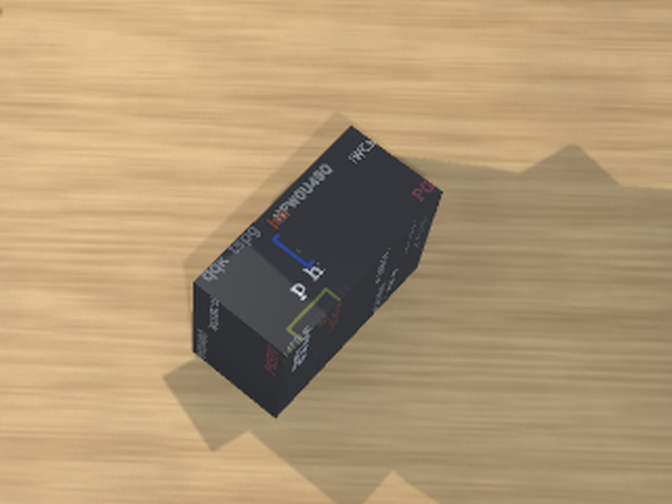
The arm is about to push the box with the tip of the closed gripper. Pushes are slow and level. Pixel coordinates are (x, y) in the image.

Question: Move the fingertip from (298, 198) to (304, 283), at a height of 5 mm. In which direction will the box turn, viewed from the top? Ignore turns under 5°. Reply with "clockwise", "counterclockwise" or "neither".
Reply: clockwise
